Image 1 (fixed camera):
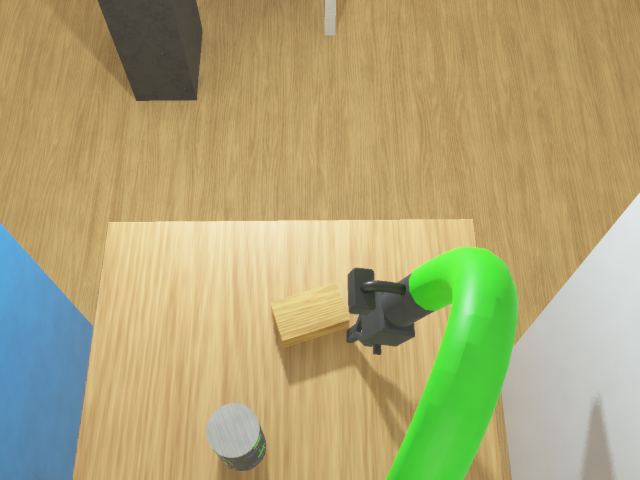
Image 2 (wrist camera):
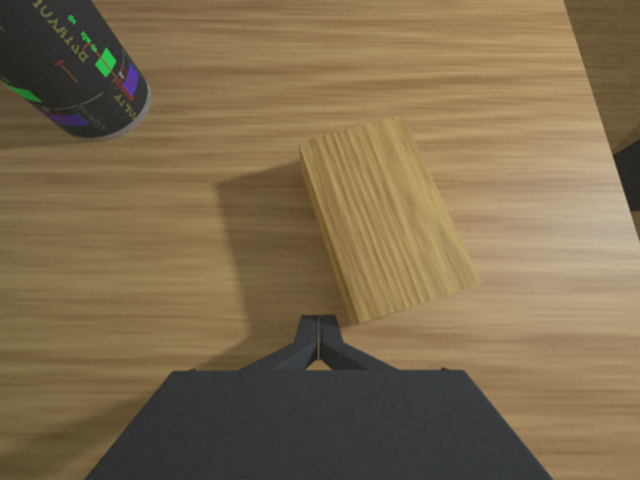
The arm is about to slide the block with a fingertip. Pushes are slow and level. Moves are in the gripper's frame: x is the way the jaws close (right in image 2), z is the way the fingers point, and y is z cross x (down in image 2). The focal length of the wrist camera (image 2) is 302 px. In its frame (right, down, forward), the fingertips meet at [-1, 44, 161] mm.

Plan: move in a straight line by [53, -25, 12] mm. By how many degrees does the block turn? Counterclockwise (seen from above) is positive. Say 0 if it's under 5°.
36

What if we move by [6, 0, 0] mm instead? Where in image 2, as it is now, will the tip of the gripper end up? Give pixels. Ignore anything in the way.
[329, 323]

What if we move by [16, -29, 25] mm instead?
[345, 259]

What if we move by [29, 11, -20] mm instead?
[379, 362]
